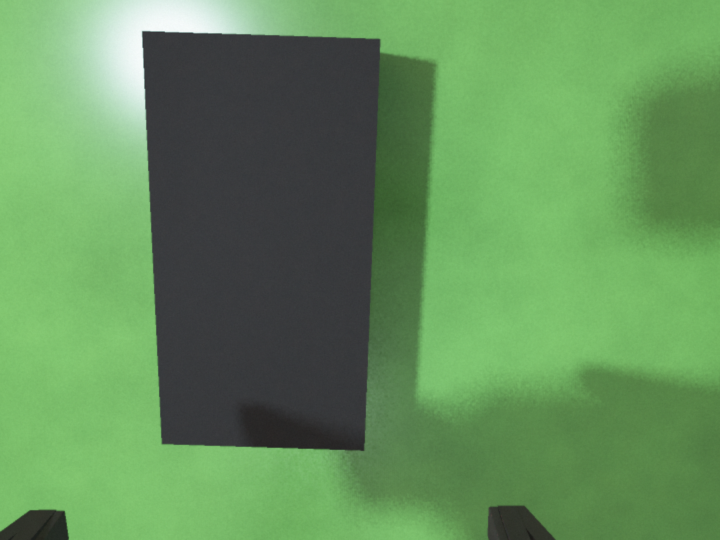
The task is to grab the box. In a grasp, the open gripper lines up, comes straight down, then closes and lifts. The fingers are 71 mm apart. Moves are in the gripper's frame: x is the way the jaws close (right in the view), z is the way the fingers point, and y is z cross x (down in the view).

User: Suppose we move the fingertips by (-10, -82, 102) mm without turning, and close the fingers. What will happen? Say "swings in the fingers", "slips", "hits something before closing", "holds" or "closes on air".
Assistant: holds
